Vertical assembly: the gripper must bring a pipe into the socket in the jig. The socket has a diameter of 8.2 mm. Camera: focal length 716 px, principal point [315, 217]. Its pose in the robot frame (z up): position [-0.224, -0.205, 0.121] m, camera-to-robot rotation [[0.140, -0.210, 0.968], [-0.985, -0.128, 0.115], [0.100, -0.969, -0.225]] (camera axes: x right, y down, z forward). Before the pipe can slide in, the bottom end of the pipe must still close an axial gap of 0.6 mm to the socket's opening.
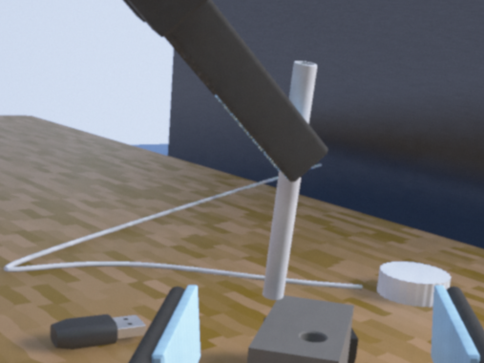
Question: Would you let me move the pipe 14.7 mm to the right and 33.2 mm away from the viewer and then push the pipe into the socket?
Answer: No. That move goes the wrong way. Tilt the pipe's tail end 3° to the left and 7° away from the viewer, pivoting on its lower end. Move the pipe 14.7 mm to the right and 33.2 mm toward the viewer. Then push it straight in.
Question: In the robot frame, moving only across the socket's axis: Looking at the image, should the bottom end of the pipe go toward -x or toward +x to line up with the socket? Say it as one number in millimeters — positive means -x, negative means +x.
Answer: +30.8
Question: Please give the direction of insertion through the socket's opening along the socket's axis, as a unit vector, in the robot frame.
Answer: [0.00, 0.00, -1.00]
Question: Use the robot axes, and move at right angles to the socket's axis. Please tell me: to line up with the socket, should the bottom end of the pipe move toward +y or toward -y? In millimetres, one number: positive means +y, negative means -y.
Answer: -19.2
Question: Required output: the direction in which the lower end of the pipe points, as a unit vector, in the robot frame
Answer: [0.11, 0.06, -0.99]
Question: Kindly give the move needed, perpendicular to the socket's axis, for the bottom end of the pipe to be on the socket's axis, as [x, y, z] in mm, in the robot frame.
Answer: [-30.8, -19.2, 0.0]
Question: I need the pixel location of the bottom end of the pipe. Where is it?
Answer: [272, 295]
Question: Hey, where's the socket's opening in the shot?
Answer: [313, 336]
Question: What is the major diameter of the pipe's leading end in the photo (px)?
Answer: 21
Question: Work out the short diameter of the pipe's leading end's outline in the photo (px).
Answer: 9
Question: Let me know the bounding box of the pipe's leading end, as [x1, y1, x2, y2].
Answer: [262, 290, 283, 299]
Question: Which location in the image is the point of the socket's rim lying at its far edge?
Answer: [313, 331]
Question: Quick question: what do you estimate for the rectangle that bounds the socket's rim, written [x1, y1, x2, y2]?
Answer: [300, 331, 326, 341]
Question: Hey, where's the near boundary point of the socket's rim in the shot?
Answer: [313, 341]
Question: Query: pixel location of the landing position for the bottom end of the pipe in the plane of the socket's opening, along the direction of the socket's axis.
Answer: [272, 296]
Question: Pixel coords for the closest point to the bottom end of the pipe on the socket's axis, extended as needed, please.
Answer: [313, 334]
